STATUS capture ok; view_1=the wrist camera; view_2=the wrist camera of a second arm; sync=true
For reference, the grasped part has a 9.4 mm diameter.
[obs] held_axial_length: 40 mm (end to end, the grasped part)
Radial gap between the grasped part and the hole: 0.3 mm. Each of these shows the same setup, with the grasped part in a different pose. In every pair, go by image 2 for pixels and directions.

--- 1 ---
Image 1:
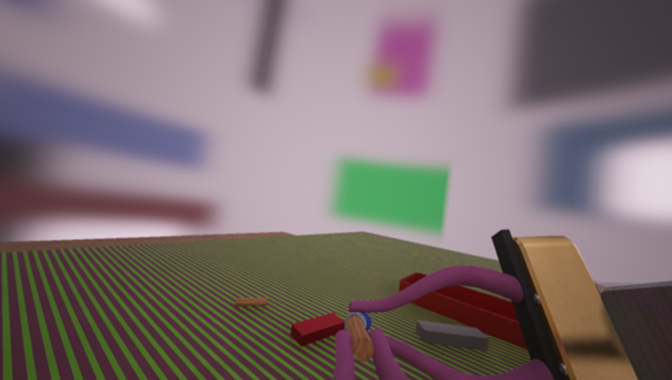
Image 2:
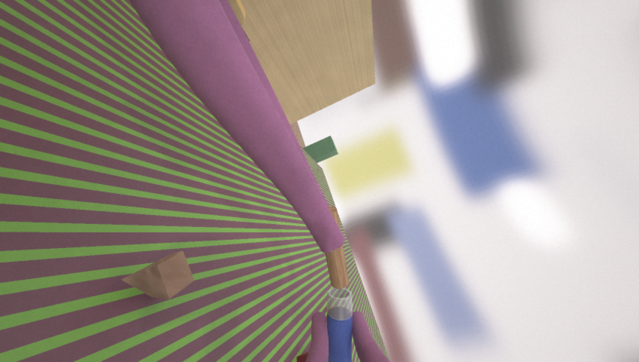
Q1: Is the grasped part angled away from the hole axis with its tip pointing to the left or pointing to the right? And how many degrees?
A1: 9° right
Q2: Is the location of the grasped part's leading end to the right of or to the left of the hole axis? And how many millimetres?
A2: 0 mm
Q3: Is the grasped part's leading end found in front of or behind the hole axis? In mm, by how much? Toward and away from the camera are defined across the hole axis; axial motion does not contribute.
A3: 1 mm in front
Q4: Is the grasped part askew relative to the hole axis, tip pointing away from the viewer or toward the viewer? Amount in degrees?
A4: 19° away
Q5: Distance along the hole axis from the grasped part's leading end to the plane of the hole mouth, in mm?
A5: 6 mm

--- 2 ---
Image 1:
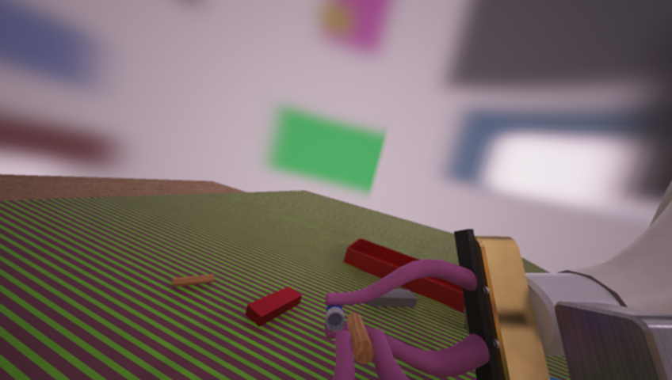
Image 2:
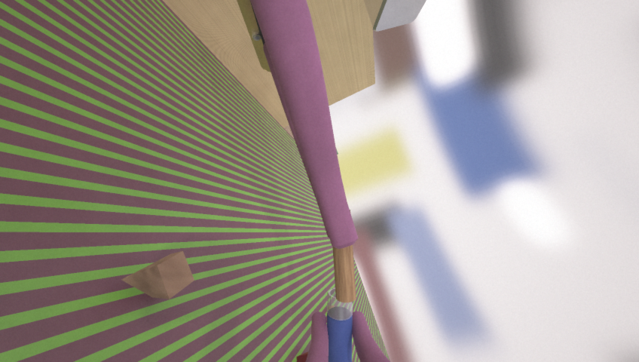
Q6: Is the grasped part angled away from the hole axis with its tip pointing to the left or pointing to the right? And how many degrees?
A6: 4° right
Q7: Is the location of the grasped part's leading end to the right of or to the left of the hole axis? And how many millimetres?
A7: 3 mm right
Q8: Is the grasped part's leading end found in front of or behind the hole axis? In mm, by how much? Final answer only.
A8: 12 mm in front
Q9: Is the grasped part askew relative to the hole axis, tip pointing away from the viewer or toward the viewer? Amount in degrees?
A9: 1° away
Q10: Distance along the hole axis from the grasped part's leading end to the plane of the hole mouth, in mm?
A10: 4 mm

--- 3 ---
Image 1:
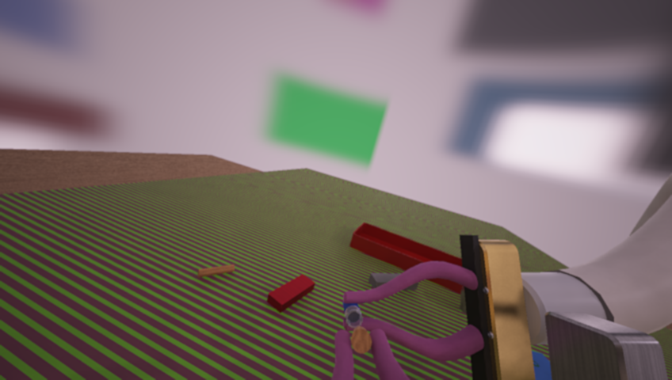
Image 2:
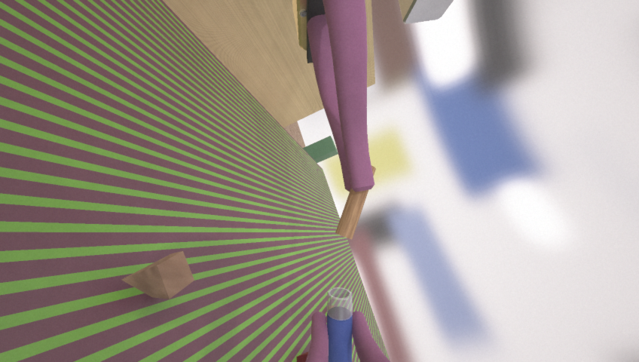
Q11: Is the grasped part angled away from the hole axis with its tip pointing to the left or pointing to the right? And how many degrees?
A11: 19° left
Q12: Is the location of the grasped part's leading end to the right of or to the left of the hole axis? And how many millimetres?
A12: 2 mm right
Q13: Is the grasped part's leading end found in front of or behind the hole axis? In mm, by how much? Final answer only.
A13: 0 mm
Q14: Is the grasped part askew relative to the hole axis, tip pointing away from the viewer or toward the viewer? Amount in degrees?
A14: 10° toward
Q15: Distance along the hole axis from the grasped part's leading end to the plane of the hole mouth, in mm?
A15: 29 mm
